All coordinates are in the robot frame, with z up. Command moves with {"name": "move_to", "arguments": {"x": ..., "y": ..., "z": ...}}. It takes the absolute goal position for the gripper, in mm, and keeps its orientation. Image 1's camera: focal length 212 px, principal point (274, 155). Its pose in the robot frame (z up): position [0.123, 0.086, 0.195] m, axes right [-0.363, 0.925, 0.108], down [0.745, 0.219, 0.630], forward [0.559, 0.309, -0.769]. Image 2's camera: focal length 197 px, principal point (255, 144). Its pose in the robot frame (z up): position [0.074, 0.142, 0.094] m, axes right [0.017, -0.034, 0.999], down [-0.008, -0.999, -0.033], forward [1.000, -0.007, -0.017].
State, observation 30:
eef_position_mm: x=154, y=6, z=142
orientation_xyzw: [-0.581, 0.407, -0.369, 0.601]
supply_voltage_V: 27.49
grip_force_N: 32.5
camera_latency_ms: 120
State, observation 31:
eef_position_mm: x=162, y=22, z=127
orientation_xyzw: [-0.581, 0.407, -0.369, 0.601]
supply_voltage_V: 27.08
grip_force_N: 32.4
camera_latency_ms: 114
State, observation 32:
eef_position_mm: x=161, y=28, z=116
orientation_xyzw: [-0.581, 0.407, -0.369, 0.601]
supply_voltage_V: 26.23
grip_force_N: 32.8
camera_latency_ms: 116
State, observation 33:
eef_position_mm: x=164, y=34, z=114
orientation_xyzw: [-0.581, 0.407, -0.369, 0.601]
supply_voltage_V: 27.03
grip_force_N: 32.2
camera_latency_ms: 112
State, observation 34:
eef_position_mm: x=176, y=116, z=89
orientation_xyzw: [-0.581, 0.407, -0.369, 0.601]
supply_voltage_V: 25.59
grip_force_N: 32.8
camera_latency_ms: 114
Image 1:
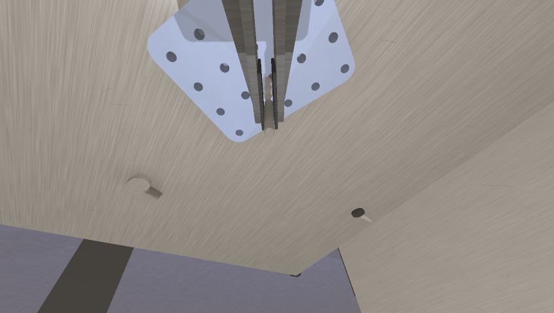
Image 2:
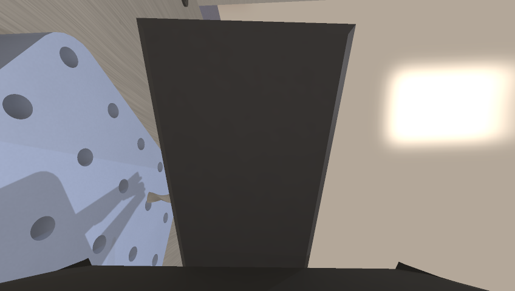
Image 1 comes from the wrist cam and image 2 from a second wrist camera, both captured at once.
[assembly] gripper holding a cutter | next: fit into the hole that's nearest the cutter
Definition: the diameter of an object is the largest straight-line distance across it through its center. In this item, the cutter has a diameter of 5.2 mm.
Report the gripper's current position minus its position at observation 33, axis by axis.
x=12, y=82, z=-25
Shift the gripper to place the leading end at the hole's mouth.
{"name": "move_to", "arguments": {"x": 178, "y": 121, "z": 76}}
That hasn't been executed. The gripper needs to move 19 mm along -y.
{"name": "move_to", "arguments": {"x": 176, "y": 97, "z": 89}}
